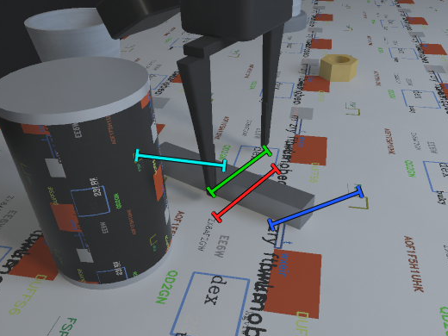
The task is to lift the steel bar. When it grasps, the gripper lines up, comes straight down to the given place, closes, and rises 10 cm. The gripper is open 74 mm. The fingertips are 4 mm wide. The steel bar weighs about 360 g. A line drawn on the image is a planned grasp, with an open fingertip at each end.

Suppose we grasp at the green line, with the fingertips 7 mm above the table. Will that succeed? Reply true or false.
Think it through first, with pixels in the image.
Open fingertips: (211, 192) and (267, 150)
Way in: clear.
The fingers overlap it by 10 mm from their tips.
Width at the pads: 19 mm
Once gripped, the pads press on it head-on.
Weight: about 360 g
Center of mass: (225, 181), 1 mm horizontally from the middle of where it's gripped
The pads can hold that.
Answer: true
